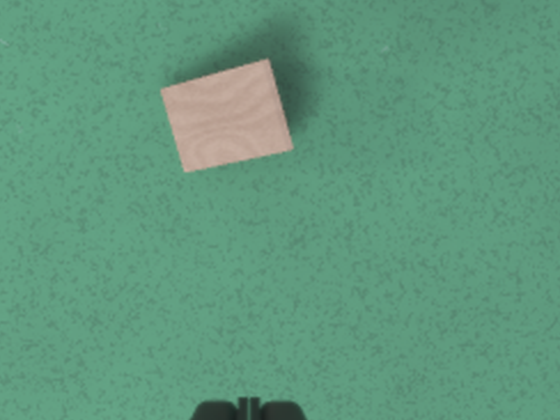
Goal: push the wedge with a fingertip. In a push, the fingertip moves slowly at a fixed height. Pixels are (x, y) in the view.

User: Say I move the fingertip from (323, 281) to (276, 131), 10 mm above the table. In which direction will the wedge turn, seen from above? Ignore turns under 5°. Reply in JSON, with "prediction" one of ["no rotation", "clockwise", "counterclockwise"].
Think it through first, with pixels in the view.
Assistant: In the view, it goes mostly up.
The center of mass is at (239, 113).
The push's line passes right of the center of mass.
Pushing up, right of the center of mass, turns it counterclockwise.
Answer: {"prediction": "counterclockwise"}
